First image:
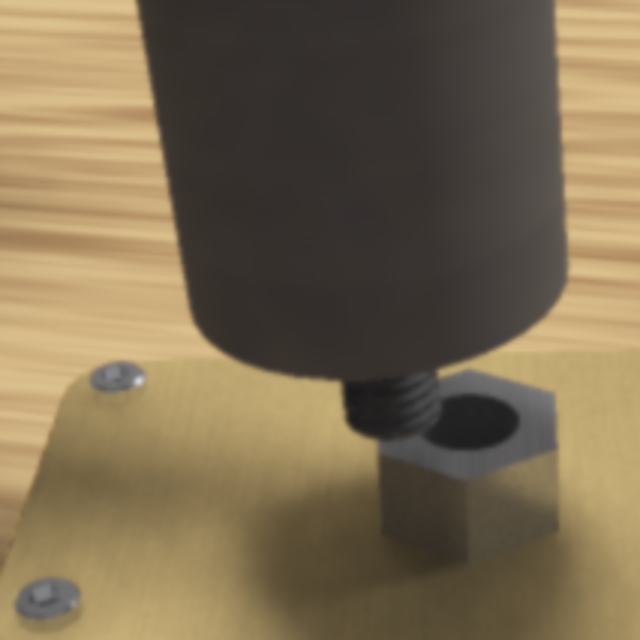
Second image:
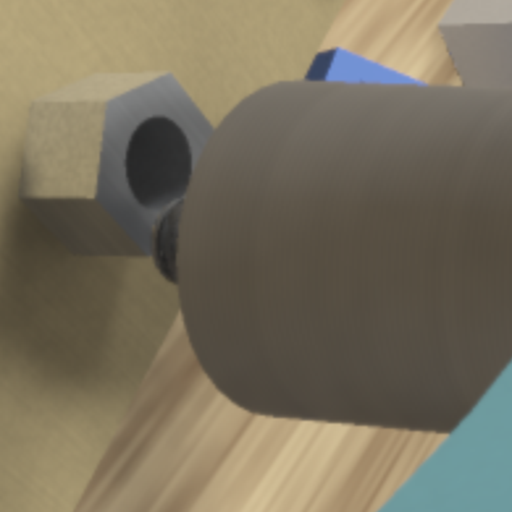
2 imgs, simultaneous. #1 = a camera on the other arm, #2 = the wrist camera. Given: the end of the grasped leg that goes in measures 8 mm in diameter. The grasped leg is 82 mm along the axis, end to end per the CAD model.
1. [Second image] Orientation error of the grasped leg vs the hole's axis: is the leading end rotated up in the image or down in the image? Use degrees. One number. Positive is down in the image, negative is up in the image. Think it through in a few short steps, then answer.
Leading end at (179, 240)
30 mm back along its center line: (471, 259)
If it were straight, that would be at (476, 247)
The difference has a component of 11.9 px down in the image
At about 12.06 px/mm, that's 11.9 / 12.06 = 1.0 mm
Its rear end leans asin(1.0 / 30) = 2° that way, so its leading end points up in the image
So: -2
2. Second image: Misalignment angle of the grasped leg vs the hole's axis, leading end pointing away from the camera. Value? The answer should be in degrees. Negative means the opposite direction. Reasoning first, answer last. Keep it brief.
If it were straight, the grasped leg would be seen about 50° from end-on
It's seen about 49° from end-on
Its rear end leans 50 - 49 = 1° closer to the camera, so its leading end points farther from the camera
So: 1
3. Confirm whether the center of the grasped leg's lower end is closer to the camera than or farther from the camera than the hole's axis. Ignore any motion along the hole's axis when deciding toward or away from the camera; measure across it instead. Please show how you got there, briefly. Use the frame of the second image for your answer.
The second image: leading end at (179, 240), hole at (159, 163)
The first image: leading end at (393, 416), hole at (467, 421)
Let g be the gap along the axis, d the offset away from the second image's camera, and s the offset downward in the second image
s ≈ 6.9 mm
In the second image it looks 1.7 mm out along the axis: 0.76 g + 0.65 d - 0.02 s = 1.7
In the first image it looks 0.7 mm out along the axis: 0.84 g - 0.44 d - 0.32 s = 0.7
Solving: g = 3.1 mm, d = -0.8 mm
So: closer
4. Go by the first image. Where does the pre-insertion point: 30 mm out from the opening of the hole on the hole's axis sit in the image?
(456, 75)
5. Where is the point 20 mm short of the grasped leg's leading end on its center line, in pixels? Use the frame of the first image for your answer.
(367, 188)
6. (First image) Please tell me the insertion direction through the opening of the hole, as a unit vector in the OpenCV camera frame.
[0.05, 0.78, 0.62]
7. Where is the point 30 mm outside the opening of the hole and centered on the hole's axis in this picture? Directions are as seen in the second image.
(450, 165)
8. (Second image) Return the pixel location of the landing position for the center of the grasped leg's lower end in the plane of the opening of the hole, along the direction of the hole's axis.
(151, 239)
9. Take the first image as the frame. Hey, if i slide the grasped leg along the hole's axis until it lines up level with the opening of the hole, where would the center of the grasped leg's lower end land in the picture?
(395, 447)
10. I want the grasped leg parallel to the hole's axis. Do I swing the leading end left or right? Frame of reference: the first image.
left
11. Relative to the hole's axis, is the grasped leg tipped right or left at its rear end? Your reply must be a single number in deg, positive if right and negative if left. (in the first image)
-2
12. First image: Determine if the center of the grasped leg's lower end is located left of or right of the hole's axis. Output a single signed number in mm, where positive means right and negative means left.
-6.1
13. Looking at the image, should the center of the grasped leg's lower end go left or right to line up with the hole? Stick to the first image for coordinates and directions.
right
